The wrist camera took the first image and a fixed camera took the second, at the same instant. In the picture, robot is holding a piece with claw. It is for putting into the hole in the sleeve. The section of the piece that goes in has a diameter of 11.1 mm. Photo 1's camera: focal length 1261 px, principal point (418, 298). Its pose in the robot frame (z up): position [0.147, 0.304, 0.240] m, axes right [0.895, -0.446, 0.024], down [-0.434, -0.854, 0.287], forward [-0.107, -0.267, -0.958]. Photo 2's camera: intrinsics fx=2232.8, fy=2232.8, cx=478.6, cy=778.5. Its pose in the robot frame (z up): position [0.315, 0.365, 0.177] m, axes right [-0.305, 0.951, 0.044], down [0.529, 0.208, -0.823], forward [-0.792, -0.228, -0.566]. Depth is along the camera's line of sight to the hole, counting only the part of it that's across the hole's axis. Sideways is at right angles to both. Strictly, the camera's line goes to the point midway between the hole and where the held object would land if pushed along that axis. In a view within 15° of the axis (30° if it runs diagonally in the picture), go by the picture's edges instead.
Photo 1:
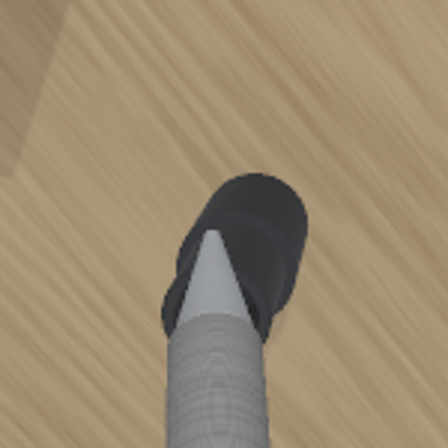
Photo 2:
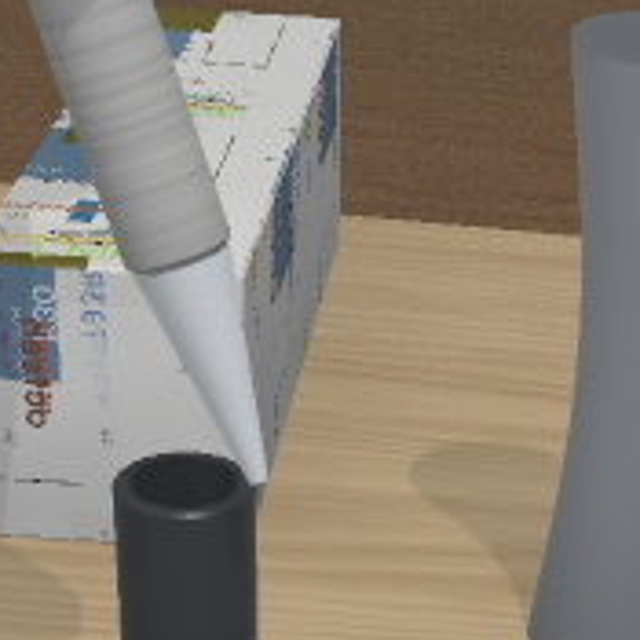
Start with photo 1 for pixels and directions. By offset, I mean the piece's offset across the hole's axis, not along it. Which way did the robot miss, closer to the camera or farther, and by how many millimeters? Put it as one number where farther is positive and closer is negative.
-13.3 mm
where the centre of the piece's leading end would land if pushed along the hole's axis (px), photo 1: (217, 225)
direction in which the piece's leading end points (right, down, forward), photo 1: [-0.14, -0.59, 0.80]
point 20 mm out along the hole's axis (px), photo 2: (178, 324)

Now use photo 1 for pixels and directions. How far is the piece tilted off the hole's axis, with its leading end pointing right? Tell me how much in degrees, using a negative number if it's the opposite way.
-15.0

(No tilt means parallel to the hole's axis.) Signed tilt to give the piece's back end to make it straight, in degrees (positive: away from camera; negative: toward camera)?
-14.4°
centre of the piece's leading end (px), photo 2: (258, 480)
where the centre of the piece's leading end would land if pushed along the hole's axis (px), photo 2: (259, 528)
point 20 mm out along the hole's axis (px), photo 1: (197, 361)
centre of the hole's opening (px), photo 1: (216, 317)
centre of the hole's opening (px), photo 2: (183, 482)
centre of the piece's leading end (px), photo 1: (212, 235)
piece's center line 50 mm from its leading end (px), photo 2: (103, 38)
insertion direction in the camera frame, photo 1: [-0.02, -0.29, 0.96]

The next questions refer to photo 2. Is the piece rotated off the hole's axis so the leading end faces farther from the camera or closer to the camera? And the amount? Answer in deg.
closer, 10.7°

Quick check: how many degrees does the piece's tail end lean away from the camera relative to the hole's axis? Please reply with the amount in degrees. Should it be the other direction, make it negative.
10.7
